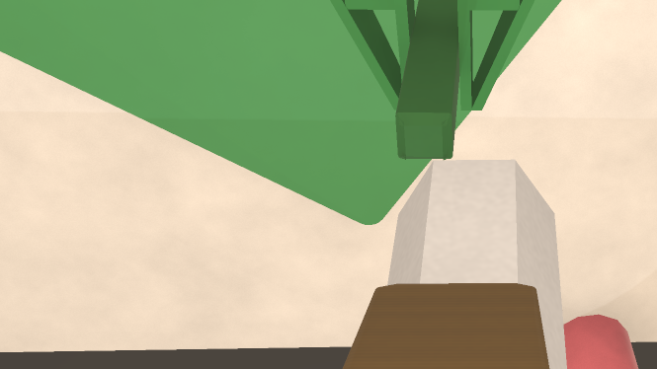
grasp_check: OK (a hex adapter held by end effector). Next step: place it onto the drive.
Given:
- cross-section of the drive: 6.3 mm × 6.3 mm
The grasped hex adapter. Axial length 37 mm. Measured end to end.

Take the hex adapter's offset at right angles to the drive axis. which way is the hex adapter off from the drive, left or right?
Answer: right

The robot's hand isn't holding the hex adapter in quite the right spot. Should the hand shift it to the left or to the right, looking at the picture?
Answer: It should shift it to the left.

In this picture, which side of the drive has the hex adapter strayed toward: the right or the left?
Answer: It has strayed toward the right.
